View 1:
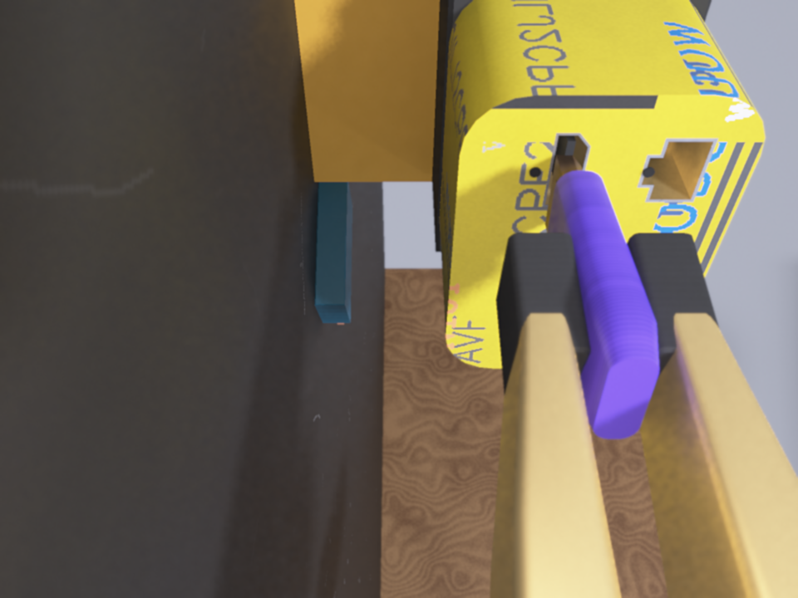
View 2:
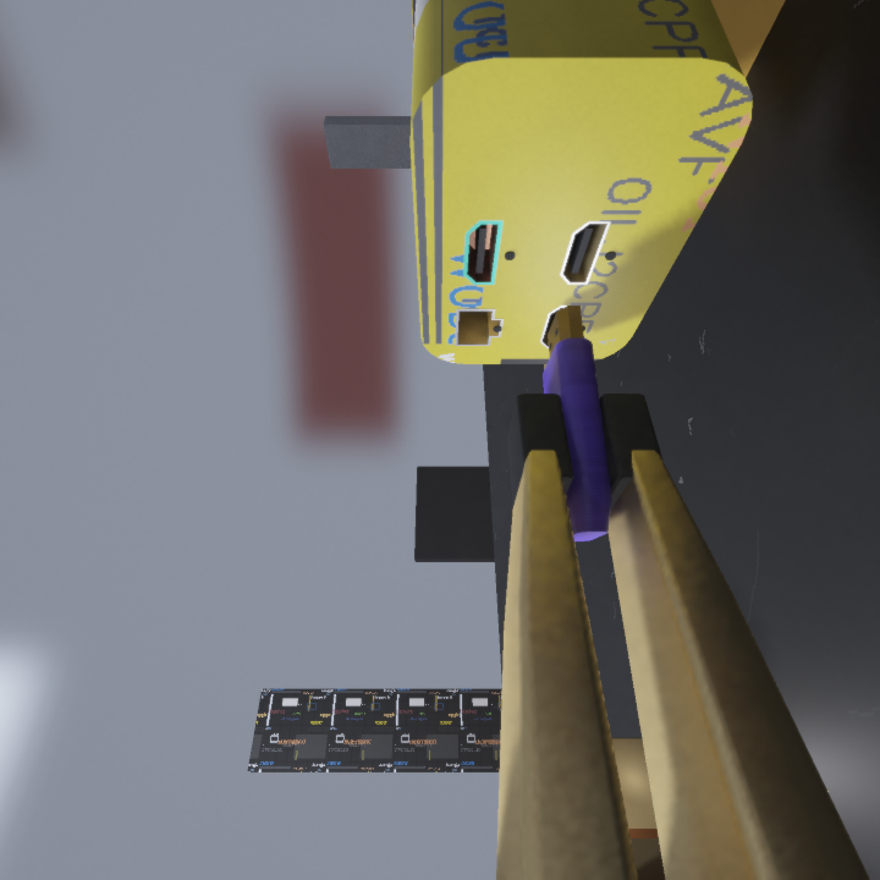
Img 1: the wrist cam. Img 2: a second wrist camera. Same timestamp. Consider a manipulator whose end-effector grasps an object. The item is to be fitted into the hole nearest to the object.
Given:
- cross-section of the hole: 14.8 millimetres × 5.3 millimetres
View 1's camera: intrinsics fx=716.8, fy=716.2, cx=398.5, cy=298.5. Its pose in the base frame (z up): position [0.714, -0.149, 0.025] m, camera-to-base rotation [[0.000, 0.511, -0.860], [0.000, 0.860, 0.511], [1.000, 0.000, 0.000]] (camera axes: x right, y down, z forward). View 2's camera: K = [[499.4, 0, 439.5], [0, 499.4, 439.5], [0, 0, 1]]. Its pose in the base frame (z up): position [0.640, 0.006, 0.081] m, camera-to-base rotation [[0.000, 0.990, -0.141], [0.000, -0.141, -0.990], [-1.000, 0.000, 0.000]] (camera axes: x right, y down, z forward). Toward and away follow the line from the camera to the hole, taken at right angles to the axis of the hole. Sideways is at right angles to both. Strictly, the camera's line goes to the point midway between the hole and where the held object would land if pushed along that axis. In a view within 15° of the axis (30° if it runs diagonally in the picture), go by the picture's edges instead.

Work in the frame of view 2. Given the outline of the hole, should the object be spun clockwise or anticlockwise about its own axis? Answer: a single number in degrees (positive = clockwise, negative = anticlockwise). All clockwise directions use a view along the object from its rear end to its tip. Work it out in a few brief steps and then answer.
Across its tip, its midline runs from (551, 322) to (571, 322)
Matched to the hole, that would run from (551, 322) to (571, 322)
So it's rolled about 0°
So: 0
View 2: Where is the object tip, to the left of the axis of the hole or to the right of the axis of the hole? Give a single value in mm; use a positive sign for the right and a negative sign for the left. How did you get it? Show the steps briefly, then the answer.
Tip at (561, 322), hole at (557, 328)
Gap along the axis ≈ 1.0 mm
Pushed straight in, it lands at (561, 319)
Its miss has a component of 5.1 px to the right
Scale that way ≈ 4.53 px/mm
Offset = 5.1 / 4.53 = 1.1 mm
So: 1.1
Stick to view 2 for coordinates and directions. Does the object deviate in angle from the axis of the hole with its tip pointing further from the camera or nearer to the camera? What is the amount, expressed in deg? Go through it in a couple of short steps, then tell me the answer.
If it were straight, the object would be seen about 53° from end-on
It's seen about 60° from end-on
Its rear end leans 60 - 53 = 7° further from the camera, so its tip points nearer to the camera
So: Nearer, 7 degrees
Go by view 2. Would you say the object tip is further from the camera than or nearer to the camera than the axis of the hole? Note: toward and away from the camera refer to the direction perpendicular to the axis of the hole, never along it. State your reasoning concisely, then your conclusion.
View 2: tip at (561, 322), hole at (557, 328)
View 1: tip at (563, 190), hole at (566, 171)
Let g be the gap along the axis, d the offset away from view 2's camera, and s the offset to the right in view 2
s ≈ 1.1 mm
In view 2 it looks -1.1 mm out along the axis: 0.8 g + 0.6 d = -1.1
In view 1 it looks 2.9 mm out along the axis: 0.64 g - 0.77 d - 0.05 s = 2.9
Solving: g = 0.9 mm, d = -3.1 mm
So: Nearer
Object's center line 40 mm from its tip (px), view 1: (611, 355)
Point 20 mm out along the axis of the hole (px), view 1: (587, 253)
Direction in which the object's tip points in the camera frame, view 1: [0.01, -0.66, 0.75]
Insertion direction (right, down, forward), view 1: [0.00, -0.74, 0.67]
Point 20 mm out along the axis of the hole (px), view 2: (566, 403)
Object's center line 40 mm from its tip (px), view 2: (580, 497)
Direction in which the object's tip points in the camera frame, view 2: [-0.01, -0.95, 0.32]
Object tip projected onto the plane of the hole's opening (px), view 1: (562, 186)
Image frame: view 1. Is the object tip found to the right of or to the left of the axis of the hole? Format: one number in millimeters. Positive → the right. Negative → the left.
-1.3
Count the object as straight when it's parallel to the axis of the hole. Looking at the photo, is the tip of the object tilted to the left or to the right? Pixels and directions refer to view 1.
To the left.
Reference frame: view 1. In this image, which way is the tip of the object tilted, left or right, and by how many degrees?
Left, 2 degrees
